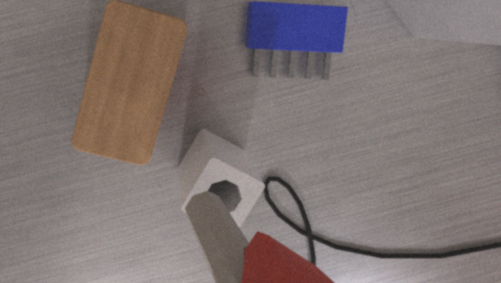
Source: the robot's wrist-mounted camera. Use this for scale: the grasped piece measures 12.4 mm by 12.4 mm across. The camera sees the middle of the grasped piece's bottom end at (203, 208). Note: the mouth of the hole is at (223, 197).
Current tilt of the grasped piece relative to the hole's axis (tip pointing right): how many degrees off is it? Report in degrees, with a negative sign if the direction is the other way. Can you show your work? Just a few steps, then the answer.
Tip at (203, 208)
30 mm back along its center line: (234, 266)
If it were straight, that would be at (215, 262)
The difference has a component of 17.4 px right
At about 3.71 px/mm, that's 17.4 / 3.71 = 4.7 mm
Its rear end leans asin(4.7 / 30) = 9° that way, so its tip points left
Answer: -9

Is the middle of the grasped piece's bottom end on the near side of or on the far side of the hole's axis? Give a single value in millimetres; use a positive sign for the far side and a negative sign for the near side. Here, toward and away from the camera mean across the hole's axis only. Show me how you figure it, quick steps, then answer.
Tip at (203, 208), hole at (223, 197)
Gap along the axis ≈ 10.5 mm
Pushed straight in, it lands at (200, 194)
Its miss has a component of 8.7 px to the near side
Scale that way ≈ 2.49 px/mm
Offset = 8.7 / 2.49 = 3.5 mm
Answer: -3.5

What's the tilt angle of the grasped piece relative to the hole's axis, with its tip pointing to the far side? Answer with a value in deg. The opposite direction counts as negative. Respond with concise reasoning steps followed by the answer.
If it were straight, the grasped piece would be seen about 28° from end-on
It's seen about 35° from end-on
Its rear end leans 35 - 28 = 7° to the far side, so its tip points to the near side
Answer: -7
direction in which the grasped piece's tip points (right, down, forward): [-0.27, -0.24, 0.93]
